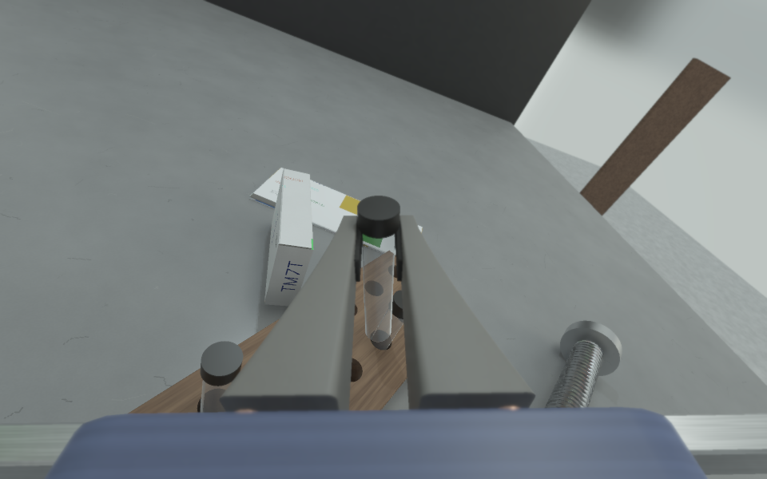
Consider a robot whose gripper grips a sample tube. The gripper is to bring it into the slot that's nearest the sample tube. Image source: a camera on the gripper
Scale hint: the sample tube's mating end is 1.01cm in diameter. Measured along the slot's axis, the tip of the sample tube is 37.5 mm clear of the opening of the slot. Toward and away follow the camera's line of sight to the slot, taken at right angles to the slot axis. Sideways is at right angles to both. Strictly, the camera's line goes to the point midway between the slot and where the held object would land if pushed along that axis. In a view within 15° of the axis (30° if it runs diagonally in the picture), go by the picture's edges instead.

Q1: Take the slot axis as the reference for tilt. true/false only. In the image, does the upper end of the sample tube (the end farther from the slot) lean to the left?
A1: true
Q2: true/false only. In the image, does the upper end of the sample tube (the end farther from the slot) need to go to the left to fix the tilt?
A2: false
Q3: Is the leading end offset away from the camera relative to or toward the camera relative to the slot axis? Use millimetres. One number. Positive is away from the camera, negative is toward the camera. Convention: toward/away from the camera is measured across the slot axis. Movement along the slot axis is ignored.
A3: -4.5
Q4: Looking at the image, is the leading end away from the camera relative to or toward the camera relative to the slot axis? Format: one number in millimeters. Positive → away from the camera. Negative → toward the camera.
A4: -4.5
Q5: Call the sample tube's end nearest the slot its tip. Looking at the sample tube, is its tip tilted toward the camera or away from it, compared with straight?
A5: away
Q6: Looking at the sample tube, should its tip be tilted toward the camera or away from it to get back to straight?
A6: toward
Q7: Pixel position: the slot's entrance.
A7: [350, 369]
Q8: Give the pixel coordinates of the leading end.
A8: [378, 331]
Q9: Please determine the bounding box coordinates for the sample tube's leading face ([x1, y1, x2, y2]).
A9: [366, 322, 389, 341]
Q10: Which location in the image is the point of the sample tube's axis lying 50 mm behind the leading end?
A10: [378, 230]
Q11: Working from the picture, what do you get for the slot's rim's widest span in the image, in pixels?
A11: 26 px
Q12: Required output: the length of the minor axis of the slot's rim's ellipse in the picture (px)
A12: 23 px
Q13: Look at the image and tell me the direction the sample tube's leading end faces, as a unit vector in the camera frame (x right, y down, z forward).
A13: [-0.02, 0.77, 0.63]
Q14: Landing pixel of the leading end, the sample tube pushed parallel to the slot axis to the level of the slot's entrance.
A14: [349, 379]
